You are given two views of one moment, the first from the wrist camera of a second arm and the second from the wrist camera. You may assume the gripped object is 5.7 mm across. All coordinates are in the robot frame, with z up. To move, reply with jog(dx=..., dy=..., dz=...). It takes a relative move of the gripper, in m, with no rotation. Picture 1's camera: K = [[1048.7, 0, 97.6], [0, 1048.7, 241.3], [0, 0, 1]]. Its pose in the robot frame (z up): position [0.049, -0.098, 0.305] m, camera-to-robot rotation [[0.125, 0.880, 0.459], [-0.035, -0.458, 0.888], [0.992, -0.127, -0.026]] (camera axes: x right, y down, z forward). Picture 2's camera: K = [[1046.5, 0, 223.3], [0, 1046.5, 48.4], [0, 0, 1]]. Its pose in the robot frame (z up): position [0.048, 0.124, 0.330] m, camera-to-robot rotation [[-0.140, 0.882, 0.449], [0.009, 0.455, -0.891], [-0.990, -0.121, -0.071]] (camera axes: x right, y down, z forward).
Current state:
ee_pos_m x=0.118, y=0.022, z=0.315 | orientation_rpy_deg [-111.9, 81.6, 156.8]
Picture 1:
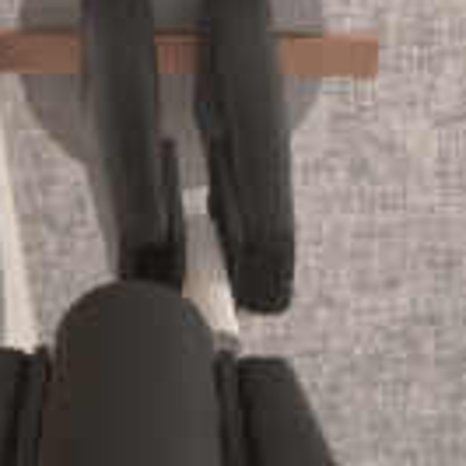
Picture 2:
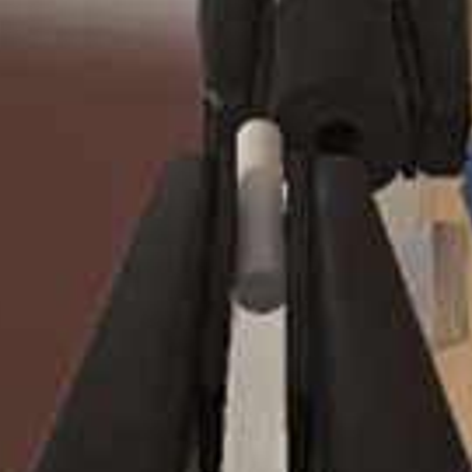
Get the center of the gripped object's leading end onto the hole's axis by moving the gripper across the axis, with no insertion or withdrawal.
jog(dx=-0.001, dy=0.001, dz=-0.010)
